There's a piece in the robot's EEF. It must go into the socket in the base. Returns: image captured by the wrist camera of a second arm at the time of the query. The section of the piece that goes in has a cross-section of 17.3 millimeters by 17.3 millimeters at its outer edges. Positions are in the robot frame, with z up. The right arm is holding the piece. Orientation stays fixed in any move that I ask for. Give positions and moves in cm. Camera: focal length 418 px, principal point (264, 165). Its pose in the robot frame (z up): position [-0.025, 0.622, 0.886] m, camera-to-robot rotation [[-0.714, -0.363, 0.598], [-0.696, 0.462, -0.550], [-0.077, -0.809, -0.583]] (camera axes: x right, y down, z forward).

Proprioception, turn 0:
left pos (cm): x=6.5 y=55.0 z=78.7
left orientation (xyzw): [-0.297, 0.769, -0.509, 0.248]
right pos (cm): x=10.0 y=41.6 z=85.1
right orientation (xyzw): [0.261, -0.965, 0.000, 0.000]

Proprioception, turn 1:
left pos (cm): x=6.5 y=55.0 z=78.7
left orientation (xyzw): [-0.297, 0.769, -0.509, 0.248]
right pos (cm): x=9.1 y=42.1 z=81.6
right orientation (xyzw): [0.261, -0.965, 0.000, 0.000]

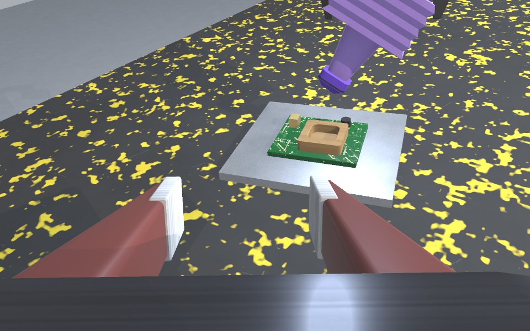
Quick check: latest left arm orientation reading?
[-0.297, 0.769, -0.509, 0.248]
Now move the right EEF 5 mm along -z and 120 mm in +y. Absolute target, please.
x=9.1 y=54.1 z=81.1
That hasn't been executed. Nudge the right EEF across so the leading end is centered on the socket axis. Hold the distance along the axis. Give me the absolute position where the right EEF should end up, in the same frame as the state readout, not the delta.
x=9.3 y=42.3 z=81.6
